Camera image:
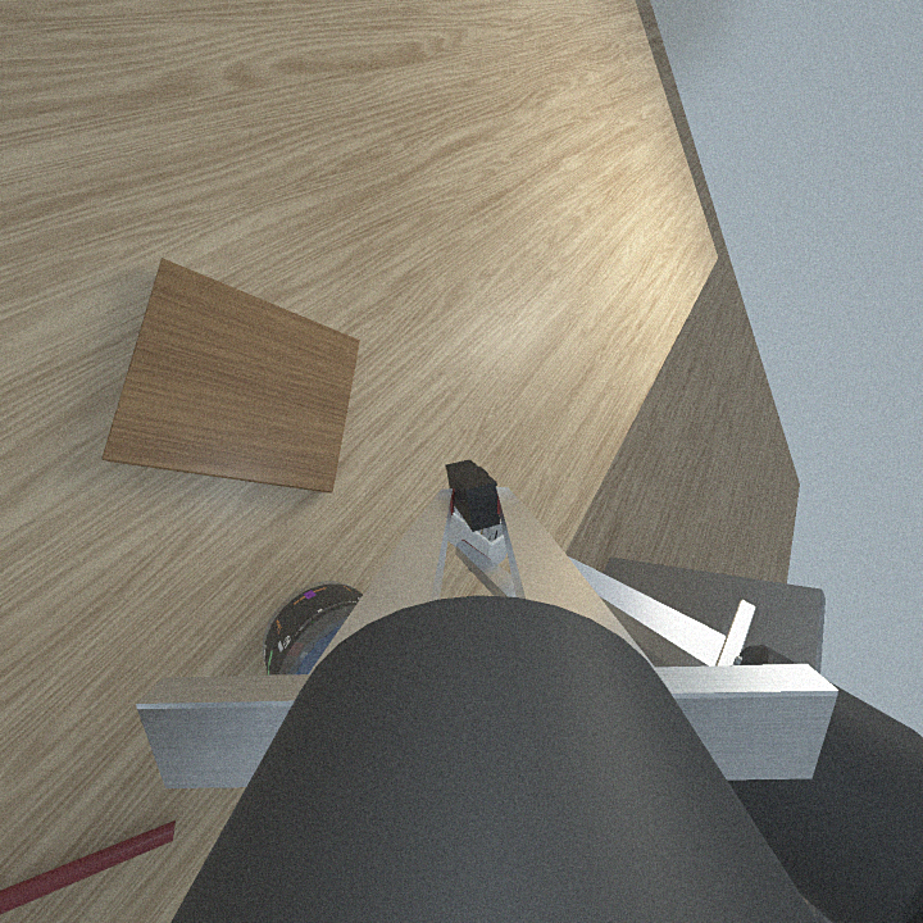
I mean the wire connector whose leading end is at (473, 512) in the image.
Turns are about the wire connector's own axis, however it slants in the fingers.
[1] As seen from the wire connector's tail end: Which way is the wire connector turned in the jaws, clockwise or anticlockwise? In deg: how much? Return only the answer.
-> 18° anticlockwise

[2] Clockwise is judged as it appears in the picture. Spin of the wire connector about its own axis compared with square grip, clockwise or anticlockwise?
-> Anticlockwise

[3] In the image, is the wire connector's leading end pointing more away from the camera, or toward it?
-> Away

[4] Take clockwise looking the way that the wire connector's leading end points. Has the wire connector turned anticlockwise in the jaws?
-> Yes
